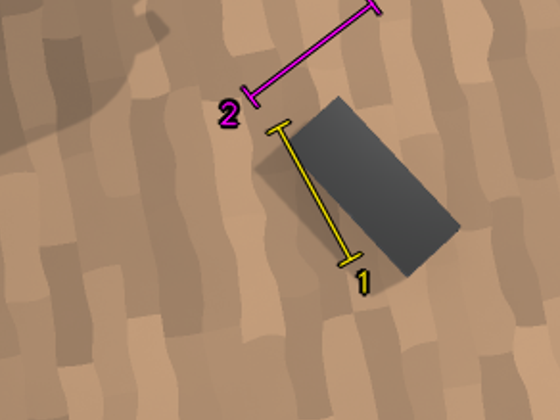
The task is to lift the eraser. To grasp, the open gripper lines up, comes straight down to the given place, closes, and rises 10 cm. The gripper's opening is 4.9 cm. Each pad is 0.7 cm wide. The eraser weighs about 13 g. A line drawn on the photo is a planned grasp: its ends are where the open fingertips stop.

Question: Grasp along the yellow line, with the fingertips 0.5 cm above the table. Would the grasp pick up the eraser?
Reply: No
